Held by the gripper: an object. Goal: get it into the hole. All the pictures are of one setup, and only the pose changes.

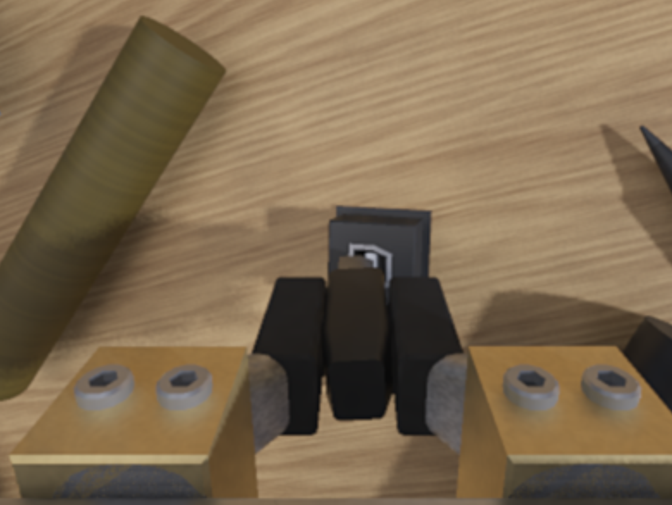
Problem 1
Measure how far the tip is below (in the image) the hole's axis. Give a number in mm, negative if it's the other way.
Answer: 0.2
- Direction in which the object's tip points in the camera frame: [0.00, -0.31, 0.95]

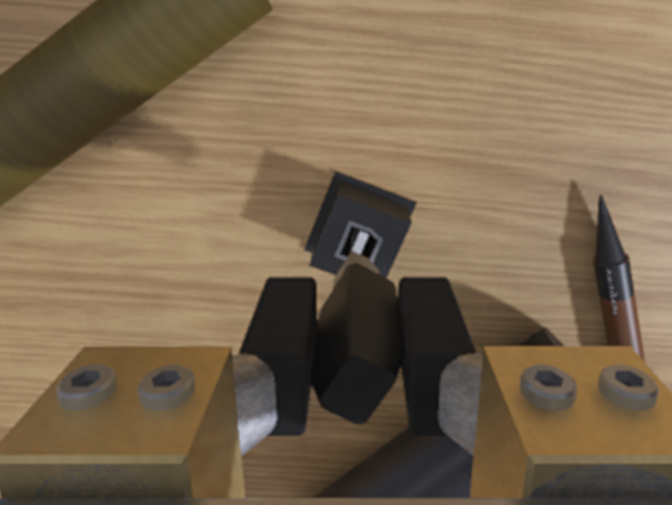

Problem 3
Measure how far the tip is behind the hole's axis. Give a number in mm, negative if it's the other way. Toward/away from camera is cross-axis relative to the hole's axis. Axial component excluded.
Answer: -1.1
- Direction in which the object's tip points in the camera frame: [0.00, -0.31, 0.95]

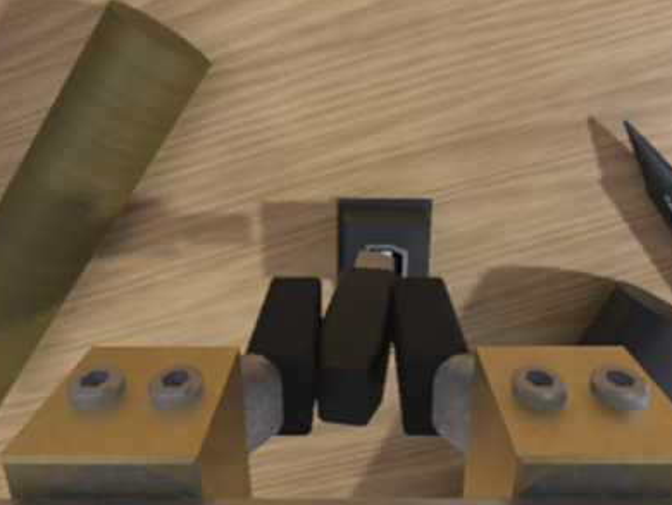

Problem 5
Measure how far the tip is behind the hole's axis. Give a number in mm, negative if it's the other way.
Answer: -3.0
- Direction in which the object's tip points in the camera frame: [0.16, -0.37, 0.92]

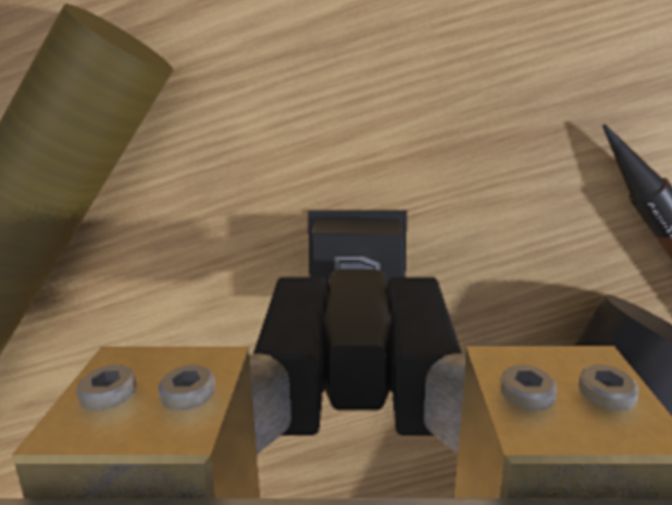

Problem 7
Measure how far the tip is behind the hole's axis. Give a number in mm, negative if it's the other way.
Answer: 0.0
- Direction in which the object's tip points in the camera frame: [0.00, -0.21, 0.98]

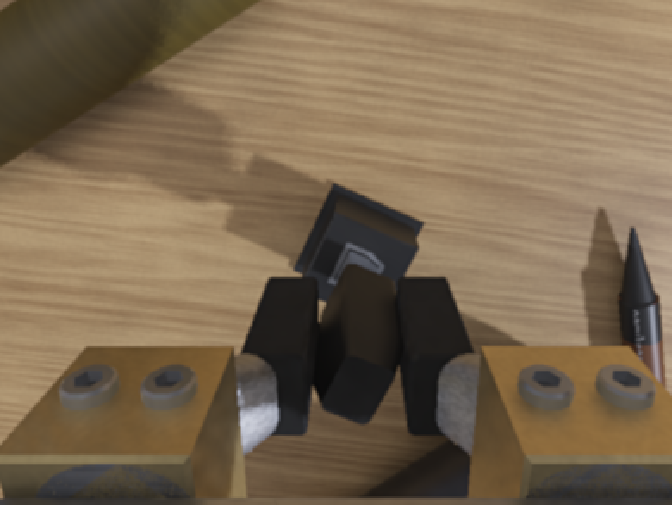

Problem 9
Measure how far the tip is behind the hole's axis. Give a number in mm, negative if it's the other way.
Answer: 0.1
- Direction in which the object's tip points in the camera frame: [0.00, -0.31, 0.95]

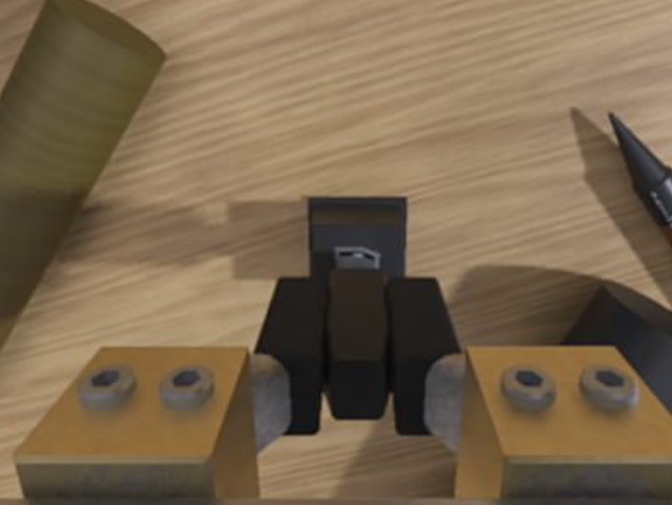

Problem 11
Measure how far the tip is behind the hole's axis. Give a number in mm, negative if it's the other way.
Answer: 0.0
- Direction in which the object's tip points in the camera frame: [0.00, -0.31, 0.95]

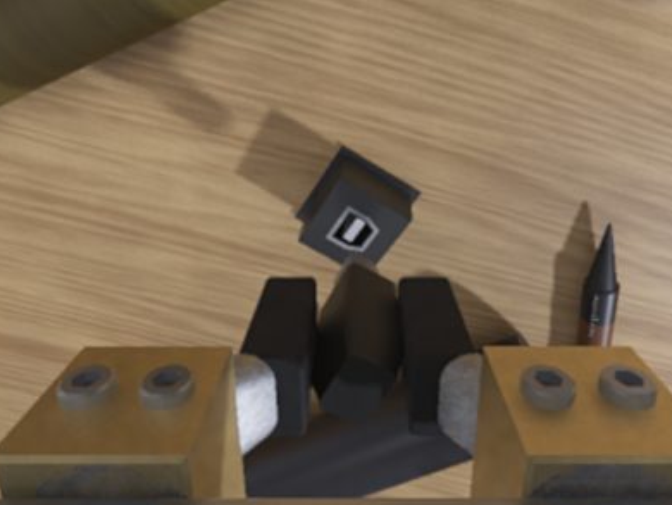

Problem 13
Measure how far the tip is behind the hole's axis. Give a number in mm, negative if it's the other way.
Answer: 1.8
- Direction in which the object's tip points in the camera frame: [0.00, -0.31, 0.95]

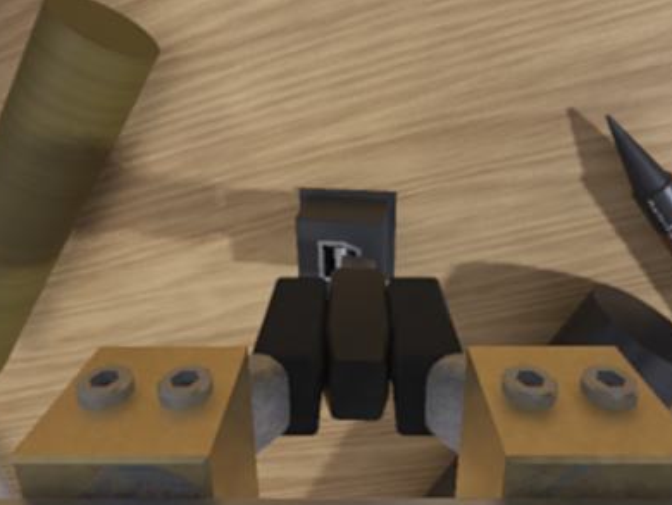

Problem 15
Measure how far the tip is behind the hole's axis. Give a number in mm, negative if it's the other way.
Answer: -1.6
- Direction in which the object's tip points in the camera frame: [0.00, -0.31, 0.95]
